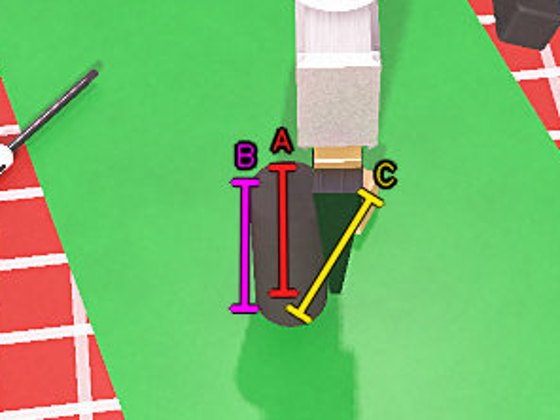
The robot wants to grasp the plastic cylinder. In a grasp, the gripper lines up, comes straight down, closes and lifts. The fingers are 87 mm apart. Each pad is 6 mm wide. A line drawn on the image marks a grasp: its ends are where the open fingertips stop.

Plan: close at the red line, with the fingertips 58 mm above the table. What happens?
It's held firmly, and lifts cleanly.
